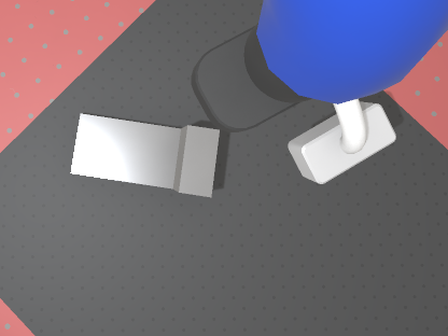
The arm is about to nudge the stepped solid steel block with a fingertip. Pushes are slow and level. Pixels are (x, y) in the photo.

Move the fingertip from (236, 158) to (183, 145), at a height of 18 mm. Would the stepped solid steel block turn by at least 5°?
Yes
